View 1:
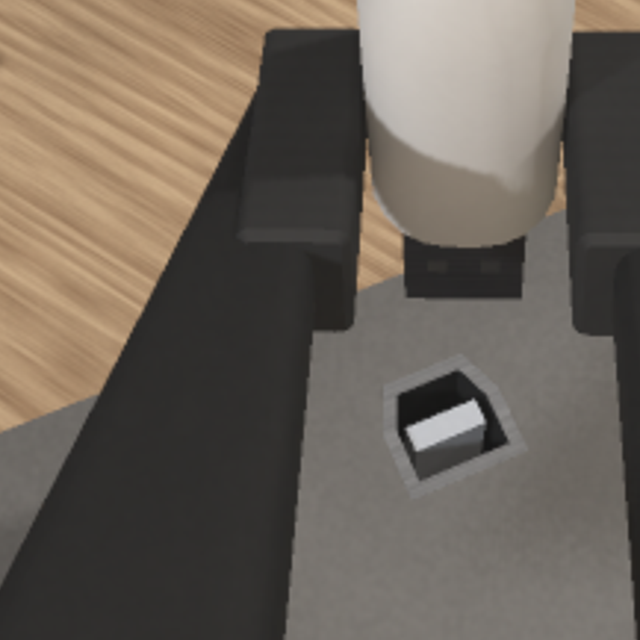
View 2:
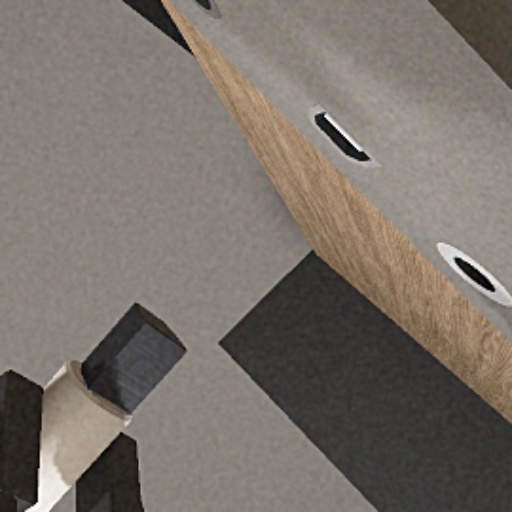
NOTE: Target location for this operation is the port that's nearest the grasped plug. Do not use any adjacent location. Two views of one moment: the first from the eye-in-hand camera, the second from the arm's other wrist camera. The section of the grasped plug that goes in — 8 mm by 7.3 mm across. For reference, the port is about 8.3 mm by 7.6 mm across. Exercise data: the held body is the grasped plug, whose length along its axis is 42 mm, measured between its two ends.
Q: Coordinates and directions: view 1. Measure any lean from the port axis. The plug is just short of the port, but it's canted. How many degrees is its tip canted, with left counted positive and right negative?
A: -2°

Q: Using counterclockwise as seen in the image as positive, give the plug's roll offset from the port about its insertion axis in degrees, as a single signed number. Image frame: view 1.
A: -25

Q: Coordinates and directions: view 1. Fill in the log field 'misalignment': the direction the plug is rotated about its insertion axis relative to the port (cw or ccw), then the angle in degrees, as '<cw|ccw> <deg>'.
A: cw 25
